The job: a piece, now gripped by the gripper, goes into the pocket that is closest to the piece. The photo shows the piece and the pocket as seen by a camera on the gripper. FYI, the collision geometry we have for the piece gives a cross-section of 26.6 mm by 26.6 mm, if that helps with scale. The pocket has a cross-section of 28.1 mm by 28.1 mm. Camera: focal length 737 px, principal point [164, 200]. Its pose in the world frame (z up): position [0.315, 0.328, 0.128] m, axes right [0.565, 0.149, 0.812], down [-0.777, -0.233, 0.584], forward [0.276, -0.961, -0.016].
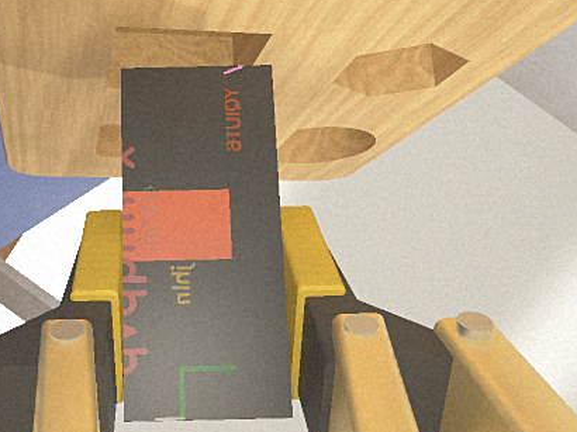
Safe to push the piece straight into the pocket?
Not yet. Turn the piece 9° clockwise, as seen from its back end. Move the piece 2.1 mm left and 0.9 mm closer to the camera. Then slide it straight in.
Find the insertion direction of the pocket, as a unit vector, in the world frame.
[0.81, 0.00, -0.59]
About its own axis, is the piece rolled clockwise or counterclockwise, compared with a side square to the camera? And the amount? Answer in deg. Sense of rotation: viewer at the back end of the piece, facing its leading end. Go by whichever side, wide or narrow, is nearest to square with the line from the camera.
3° clockwise
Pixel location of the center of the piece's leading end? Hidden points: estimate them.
[193, 94]
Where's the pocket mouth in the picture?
[181, 63]
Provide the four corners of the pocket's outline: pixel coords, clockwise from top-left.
[116, 26], [272, 34], [234, 92], [104, 88]
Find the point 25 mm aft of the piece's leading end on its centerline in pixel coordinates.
[197, 220]
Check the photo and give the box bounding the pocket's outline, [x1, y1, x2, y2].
[104, 26, 272, 92]
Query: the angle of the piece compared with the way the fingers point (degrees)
50
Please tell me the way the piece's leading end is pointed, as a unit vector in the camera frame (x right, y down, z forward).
[-0.02, -0.97, 0.23]
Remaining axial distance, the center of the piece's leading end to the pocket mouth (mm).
6.2 mm
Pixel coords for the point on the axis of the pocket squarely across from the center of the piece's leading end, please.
[182, 93]
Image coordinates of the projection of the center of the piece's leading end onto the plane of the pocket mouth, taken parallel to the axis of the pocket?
[192, 64]
